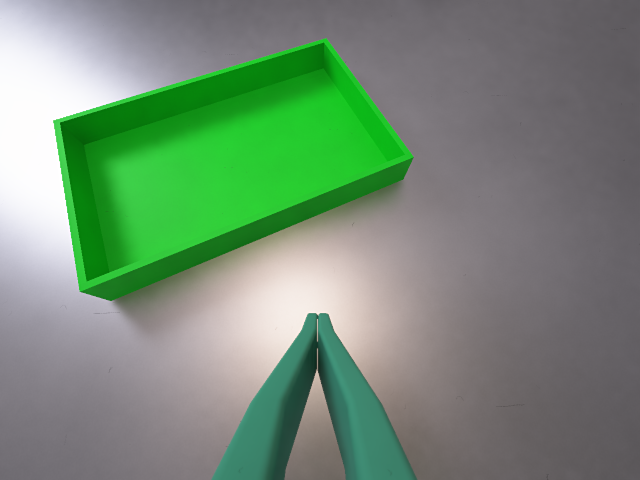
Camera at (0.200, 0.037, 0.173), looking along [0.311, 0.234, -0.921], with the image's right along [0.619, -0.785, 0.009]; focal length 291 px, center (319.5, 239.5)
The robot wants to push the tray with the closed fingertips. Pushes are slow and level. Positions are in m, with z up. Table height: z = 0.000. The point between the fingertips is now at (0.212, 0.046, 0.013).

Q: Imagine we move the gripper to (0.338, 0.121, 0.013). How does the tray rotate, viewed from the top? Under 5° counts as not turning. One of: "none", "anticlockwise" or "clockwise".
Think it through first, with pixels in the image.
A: The push goes from (317, 333) to (344, 122).
In the image, it goes mostly up.
The center of mass is at (236, 156). Projected to the push's height, it's at (233, 150).
The push's line passes right of the center of mass.
Pushing up, right of the center of mass, turns it counterclockwise.
Answer: anticlockwise
